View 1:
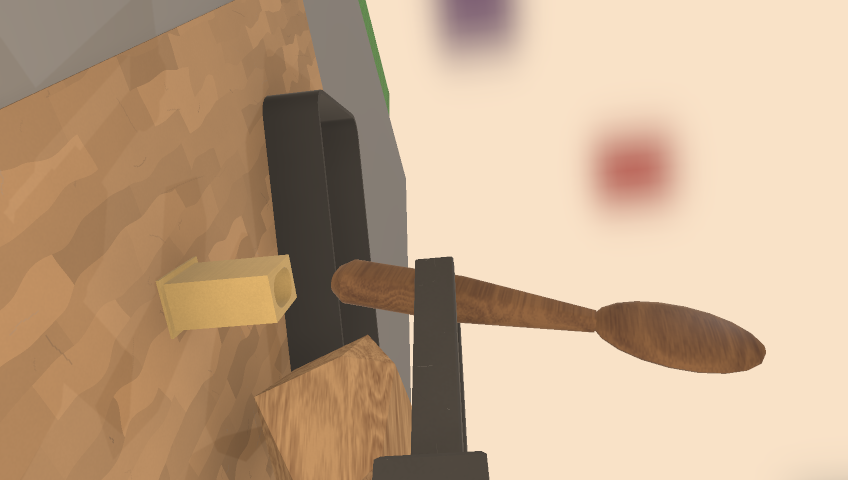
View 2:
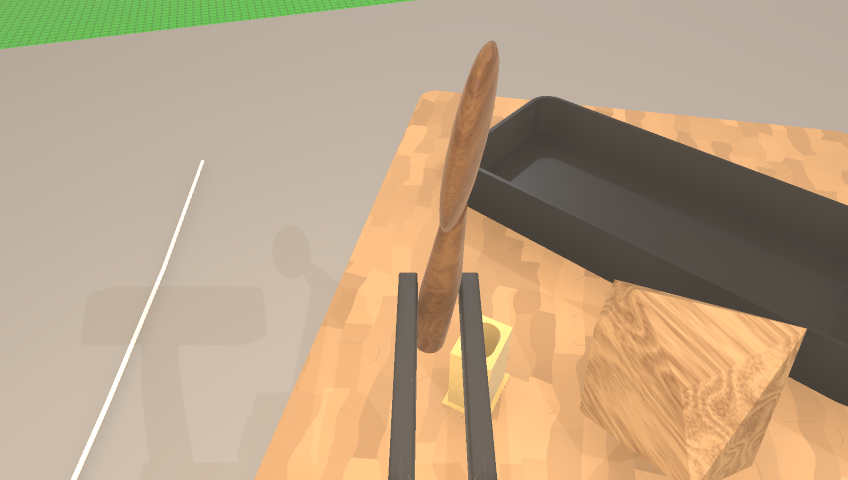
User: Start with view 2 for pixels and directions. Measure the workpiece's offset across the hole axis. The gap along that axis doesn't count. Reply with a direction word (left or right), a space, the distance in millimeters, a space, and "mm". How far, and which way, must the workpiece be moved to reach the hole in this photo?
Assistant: right 18.6 mm
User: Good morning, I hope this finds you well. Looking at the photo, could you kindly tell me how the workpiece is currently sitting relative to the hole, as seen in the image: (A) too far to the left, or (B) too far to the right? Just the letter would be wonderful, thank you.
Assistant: A
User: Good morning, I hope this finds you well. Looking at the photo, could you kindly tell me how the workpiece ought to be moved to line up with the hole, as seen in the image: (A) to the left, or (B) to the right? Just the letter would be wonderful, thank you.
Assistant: B
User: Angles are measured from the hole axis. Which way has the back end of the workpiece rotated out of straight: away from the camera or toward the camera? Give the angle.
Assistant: Toward the camera, 14°
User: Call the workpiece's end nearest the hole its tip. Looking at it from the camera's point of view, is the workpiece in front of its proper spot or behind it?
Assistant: front
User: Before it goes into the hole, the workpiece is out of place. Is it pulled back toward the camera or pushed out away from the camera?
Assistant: Pulled back
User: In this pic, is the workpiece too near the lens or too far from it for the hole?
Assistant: Too near
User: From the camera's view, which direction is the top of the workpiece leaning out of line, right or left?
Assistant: Right
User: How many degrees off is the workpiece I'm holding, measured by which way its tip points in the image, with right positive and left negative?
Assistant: -5°
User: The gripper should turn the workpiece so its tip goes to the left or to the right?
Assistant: So the tip goes to the right.
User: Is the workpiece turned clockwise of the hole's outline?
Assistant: No.
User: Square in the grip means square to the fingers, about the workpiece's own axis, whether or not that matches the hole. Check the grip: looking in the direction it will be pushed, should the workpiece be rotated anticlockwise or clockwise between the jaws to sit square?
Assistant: It should be rotated anticlockwise between the jaws.
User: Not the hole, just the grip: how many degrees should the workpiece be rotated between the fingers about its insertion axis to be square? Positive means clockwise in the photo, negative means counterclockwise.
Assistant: -18°
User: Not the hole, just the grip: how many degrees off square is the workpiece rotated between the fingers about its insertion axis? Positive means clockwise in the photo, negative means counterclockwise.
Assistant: 18°
